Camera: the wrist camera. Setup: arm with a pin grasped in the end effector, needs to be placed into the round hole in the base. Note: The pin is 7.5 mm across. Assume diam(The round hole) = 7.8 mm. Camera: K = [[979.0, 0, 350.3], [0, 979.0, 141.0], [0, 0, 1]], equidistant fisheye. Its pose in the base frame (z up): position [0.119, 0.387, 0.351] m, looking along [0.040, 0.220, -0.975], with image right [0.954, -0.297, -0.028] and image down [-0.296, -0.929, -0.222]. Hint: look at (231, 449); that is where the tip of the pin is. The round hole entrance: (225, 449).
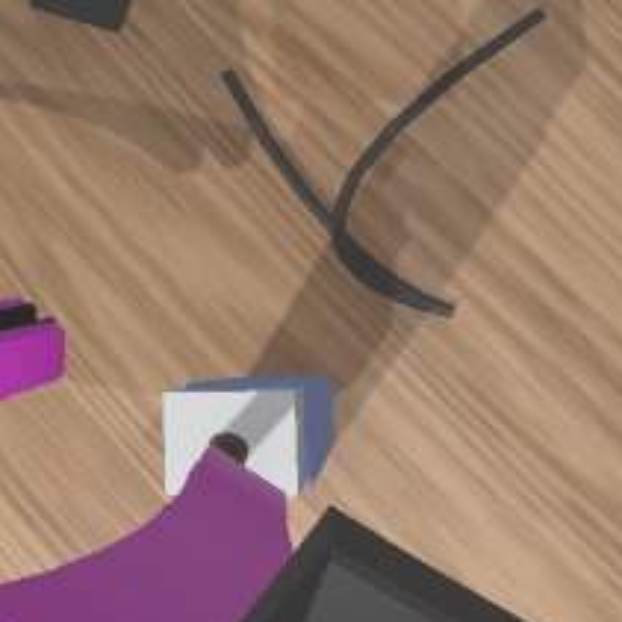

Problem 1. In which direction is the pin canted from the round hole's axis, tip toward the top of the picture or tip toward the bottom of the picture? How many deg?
Hard to tell from this view: somewhere between 32° up and 11° down. A closer look or another angle would help.
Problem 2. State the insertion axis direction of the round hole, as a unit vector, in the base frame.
[0.00, 0.00, -1.00]
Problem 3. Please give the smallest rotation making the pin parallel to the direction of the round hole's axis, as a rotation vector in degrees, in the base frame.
[-13, 2, 0]
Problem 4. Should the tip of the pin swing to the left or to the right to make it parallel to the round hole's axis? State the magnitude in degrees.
Unclear from this view: somewhere between 4° left and 39° right. A closer look or another angle would help.
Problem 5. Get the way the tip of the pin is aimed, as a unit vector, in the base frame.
[0.04, 0.22, -0.97]
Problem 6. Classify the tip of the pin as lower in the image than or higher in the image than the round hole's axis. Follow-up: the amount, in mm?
0.2 mm higher
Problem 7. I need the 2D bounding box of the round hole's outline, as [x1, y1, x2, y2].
[207, 431, 243, 467]
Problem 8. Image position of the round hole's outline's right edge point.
(243, 450)
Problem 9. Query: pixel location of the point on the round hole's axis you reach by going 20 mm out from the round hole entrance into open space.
(209, 458)
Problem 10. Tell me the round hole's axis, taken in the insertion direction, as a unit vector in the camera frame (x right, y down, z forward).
[0.03, 0.22, 0.97]
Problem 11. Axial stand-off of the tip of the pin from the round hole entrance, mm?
Unclear when looking along the axis: roughly 0 to 18 mm. A look from the side would settle it.
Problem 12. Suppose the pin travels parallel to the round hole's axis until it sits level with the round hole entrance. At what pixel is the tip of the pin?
(231, 449)
